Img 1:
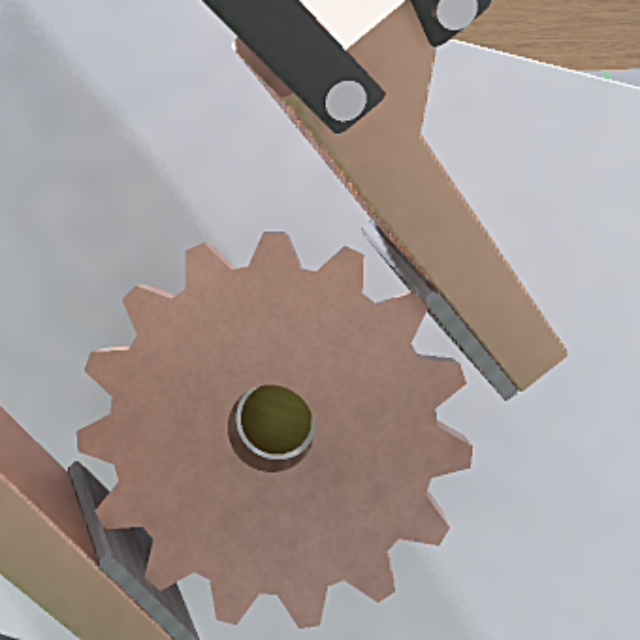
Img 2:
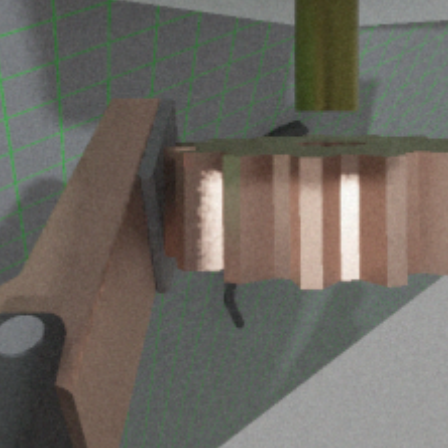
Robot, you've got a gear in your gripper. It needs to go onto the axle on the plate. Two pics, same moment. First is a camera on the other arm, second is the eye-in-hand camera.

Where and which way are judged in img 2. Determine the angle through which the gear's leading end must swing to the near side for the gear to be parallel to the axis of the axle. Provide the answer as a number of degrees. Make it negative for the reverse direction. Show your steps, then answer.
Leading end at (330, 143)
10 mm back along its center line: (331, 211)
If it were straight, that would be at (330, 211)
The difference has a component of 0.0 px to the far side
At about 1.07 px/mm, that's 0.0 / 1.07 = 0.0 mm
Its tail end leans asin(0.0 / 10) = 0° that way
Answer: 0
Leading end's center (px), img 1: (276, 418)
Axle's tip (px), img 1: (276, 418)
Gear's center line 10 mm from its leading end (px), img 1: (272, 425)
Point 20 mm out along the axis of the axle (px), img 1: (266, 432)
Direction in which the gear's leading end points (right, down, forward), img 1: [0.16, 0.08, 0.98]
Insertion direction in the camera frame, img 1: [0.17, 0.08, 0.98]
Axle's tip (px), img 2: (326, 110)
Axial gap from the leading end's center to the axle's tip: 4.8 mm
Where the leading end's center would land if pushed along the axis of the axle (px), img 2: (330, 110)
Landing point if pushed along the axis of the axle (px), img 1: (278, 415)
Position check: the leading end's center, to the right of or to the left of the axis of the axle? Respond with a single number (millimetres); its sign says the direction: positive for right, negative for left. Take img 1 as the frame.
0.4
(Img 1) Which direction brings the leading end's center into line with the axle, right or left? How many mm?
0.4 mm left
